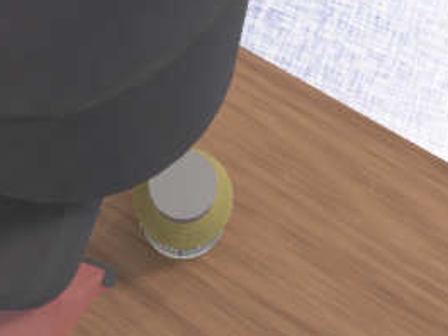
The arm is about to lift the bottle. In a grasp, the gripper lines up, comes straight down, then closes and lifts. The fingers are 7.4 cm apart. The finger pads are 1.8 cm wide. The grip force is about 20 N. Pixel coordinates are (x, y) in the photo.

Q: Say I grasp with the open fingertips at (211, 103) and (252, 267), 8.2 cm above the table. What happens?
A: It slips out of the fingers as they lift.
